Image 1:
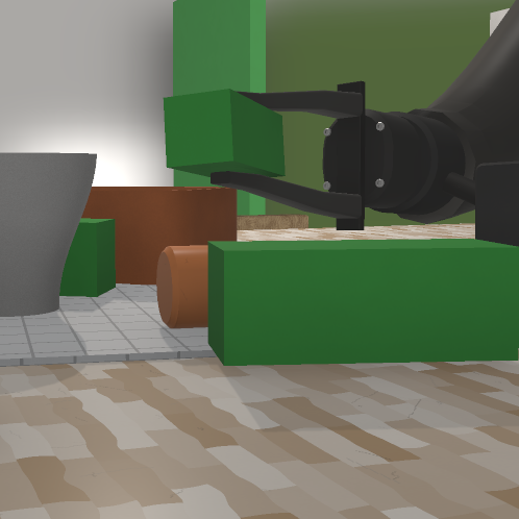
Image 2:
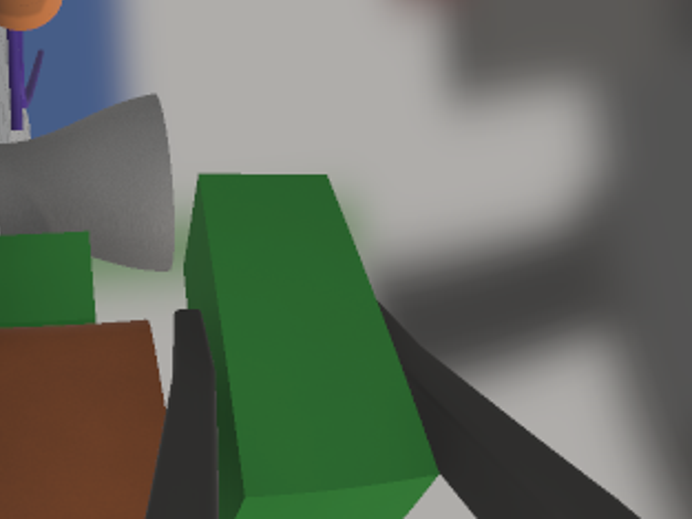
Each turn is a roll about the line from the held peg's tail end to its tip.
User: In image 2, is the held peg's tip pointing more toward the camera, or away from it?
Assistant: away

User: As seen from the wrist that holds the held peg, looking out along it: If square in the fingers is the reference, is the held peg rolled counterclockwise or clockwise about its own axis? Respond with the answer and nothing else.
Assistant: clockwise

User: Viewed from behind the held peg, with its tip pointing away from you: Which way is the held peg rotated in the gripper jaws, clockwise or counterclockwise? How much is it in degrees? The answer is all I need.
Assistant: clockwise, 4 deg

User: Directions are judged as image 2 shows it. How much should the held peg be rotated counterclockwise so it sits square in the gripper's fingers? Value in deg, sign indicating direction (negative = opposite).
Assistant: +4

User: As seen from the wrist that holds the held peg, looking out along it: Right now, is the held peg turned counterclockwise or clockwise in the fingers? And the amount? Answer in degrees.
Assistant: clockwise, 4 deg
